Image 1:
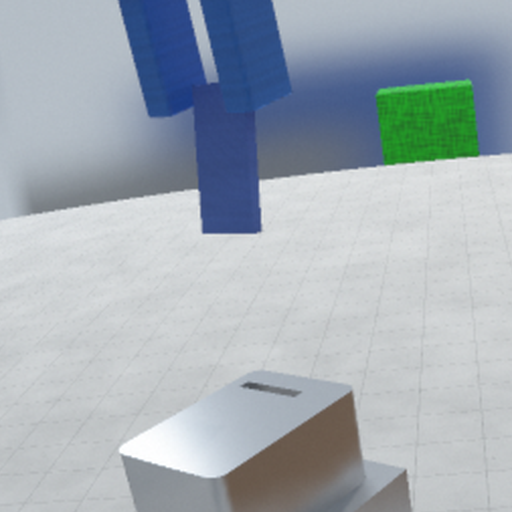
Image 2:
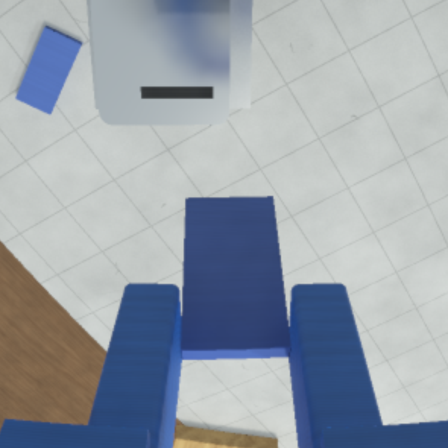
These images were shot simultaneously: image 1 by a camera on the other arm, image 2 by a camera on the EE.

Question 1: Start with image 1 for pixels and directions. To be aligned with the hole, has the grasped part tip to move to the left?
no

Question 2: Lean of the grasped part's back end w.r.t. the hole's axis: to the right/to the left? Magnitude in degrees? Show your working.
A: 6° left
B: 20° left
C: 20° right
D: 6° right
Tip at [231, 232]
30 mm back along its center line: [224, 134]
If it were straight, that would be at [214, 136]
The difference has a component of 10.1 px to the right
At about 3.38 px/mm, that's 10.1 / 3.38 = 3.0 mm
Its back end leans asin(3.0 / 30) = 6° that way, so its tip points to the left
Answer: D

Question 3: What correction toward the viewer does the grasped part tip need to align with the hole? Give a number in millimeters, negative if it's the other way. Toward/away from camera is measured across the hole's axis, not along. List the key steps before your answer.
Image 1: tip at [231, 232], hole at [270, 389]
Image 2: tip at [229, 202], hole at [176, 92]
Let g be the gap along the axis, d the offset away from image 1's camera, and s the offset to the right in image 1
s ≈ -3.3 mm
In image 1 it looks 48.8 mm out along the axis: 0.92 g + 0.38 d = 48.8
In image 2 it looks 17.6 mm across the axis (right is positive): 0.83 d - 0.55 s = 17.6
Solving: g = 45.2 mm, d = 19.0 mm
Answer: 19.0

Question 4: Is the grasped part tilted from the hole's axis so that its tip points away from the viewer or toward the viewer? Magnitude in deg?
7° toward

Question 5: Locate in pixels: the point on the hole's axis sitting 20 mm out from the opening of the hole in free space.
[259, 326]

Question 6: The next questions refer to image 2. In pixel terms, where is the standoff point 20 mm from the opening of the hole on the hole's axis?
[172, 120]

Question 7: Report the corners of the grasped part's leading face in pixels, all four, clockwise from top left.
[185, 197], [273, 195], [272, 206], [186, 208]

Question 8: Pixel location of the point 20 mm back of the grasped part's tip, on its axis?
[232, 260]

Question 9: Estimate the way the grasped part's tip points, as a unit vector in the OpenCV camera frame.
[-0.04, -0.63, 0.78]

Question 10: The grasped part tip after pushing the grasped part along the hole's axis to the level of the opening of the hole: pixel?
[228, 124]

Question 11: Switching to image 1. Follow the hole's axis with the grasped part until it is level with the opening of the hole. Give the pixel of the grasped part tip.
[255, 368]

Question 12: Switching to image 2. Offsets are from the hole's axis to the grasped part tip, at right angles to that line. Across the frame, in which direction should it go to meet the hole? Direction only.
left

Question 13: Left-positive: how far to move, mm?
16.6 mm
